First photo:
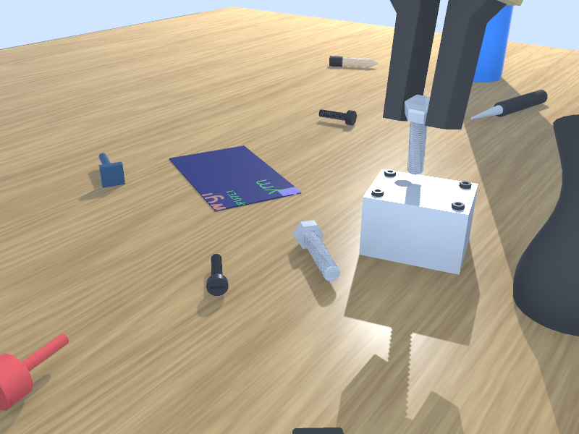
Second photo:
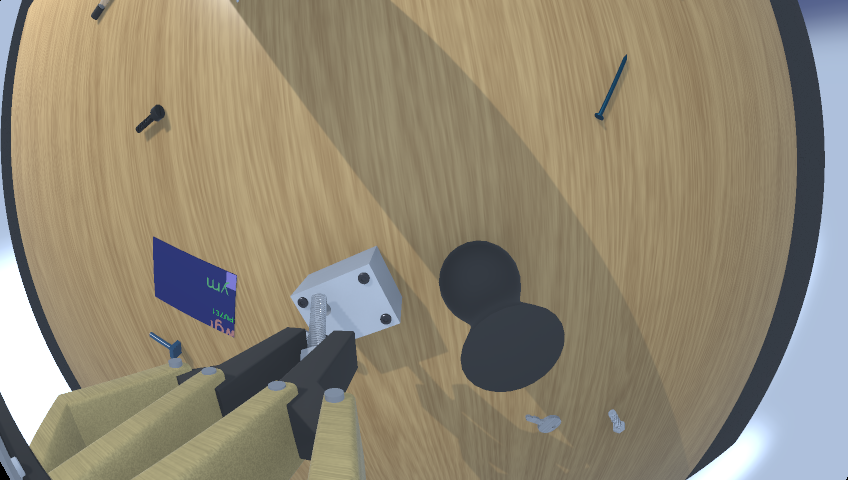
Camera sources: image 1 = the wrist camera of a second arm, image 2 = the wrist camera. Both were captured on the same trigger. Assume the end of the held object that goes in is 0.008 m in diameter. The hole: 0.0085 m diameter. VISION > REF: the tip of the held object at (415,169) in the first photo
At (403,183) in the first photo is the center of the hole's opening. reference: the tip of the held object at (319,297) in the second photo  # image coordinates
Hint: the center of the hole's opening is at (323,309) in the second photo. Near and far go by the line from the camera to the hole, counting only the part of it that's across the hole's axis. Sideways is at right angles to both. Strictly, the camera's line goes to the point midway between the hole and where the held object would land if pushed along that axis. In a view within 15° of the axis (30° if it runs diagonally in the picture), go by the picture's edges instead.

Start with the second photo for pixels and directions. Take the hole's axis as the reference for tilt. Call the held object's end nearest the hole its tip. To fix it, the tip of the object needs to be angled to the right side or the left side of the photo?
It needs to be angled to the right side.
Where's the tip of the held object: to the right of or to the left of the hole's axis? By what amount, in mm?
left, 5 mm
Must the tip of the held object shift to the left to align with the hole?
no
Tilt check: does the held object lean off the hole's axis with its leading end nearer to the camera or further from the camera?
nearer
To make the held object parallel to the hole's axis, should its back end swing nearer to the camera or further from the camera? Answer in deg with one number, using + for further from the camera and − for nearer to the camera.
-10
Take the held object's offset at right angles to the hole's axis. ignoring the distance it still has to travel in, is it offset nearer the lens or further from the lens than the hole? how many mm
nearer the lens, 8 mm
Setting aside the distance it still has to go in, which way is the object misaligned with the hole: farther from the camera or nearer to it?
Nearer
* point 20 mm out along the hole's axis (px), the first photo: (407,144)
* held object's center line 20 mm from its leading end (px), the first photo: (417,139)
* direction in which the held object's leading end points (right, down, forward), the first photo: [0.10, 0.66, 0.74]
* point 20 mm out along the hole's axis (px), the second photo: (312,329)
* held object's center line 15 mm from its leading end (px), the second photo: (317,320)
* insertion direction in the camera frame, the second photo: [-0.04, -0.24, 0.97]
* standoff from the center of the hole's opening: 5 mm
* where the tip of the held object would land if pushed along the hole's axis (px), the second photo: (321,293)
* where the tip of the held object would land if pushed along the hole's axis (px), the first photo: (414,178)
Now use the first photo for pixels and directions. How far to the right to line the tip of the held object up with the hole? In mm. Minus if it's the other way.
-5
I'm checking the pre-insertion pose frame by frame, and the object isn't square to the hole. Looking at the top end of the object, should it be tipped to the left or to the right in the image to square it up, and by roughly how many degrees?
To the right, about 2°
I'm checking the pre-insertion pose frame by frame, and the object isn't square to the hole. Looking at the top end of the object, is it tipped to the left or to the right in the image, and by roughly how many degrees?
To the left, about 2°
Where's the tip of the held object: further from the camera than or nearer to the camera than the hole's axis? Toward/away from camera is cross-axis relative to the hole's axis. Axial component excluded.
further
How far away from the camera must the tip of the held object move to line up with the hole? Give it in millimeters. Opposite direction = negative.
-7
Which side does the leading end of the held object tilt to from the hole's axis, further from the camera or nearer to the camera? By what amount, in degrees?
further, 22°
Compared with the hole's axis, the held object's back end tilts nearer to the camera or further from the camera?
nearer
